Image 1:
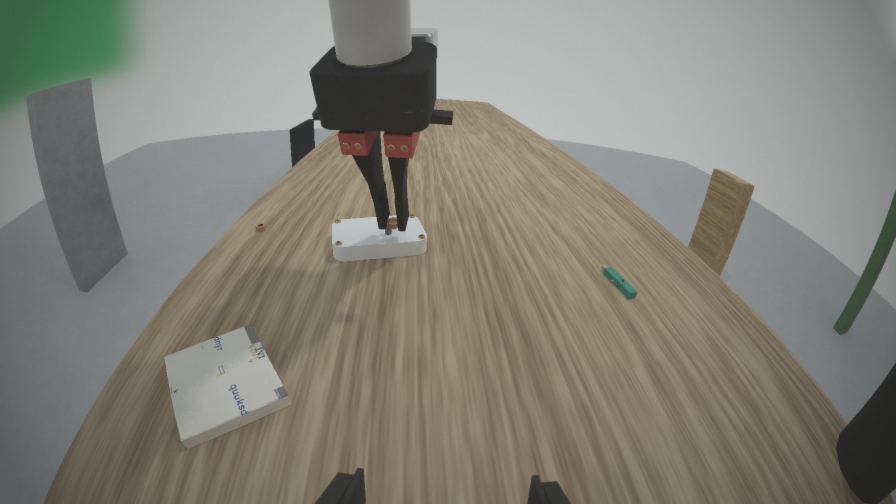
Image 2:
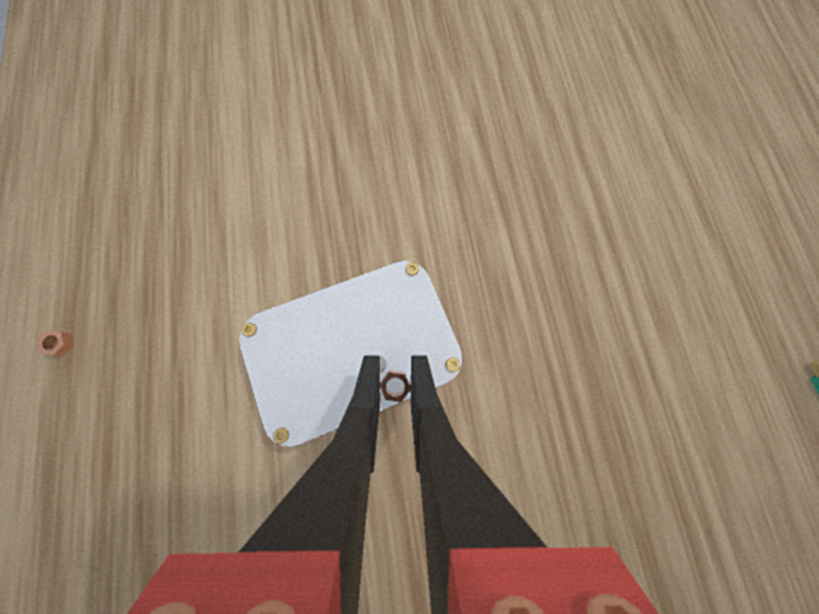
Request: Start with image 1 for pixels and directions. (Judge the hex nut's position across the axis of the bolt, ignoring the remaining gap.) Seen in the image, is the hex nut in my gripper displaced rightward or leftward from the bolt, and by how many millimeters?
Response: Rightward, 4.3 mm
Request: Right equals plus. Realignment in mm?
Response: -4.3 mm
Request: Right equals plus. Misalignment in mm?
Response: 4.3 mm
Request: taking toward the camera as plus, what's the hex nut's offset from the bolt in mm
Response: +8.6 mm
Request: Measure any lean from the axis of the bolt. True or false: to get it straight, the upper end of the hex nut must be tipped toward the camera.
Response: False
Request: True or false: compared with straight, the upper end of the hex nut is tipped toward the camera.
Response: True
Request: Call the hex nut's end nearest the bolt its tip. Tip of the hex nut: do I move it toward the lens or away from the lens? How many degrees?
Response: Toward the lens, 12°
